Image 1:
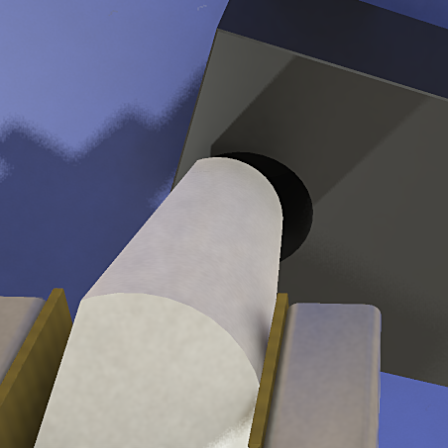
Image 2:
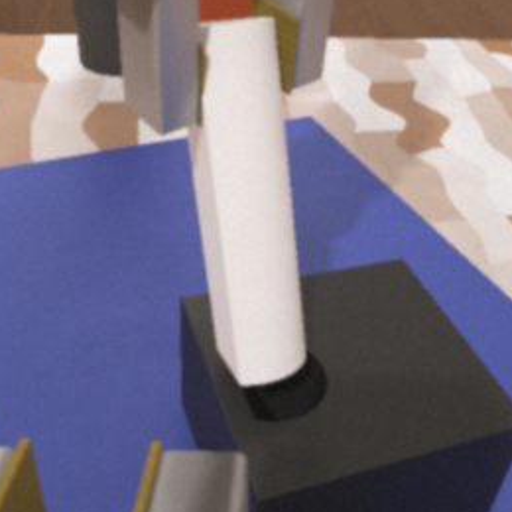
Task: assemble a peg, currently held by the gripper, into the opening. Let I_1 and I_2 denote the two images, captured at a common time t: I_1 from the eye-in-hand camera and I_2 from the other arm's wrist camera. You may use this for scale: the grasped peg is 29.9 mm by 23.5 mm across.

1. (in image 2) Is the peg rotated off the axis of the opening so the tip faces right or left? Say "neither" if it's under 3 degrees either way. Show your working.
Tip at (255, 358)
50 mm back along its center line: (236, 197)
If it were straight, that would be at (267, 222)
The difference has a component of 35.5 px left
At about 3.77 px/mm, that's 35.5 / 3.77 = 9.4 mm
Its back end leans asin(9.4 / 50) = 11° that way, so its tip points right
=> right
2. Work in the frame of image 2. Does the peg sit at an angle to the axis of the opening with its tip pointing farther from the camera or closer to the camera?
closer
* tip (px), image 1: (217, 221)
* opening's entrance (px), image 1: (243, 212)
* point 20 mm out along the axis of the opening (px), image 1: (232, 263)
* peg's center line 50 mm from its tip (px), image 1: (186, 291)
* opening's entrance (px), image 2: (273, 378)
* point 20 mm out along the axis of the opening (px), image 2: (278, 331)
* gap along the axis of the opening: 8.5 mm
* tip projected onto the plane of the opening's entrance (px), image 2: (254, 378)
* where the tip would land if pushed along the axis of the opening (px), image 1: (222, 201)
